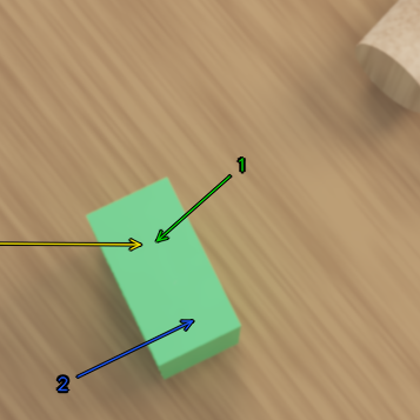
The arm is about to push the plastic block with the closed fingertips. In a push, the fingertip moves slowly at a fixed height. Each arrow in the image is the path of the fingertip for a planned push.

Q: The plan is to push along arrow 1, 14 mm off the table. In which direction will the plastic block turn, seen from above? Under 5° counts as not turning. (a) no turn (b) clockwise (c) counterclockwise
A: c
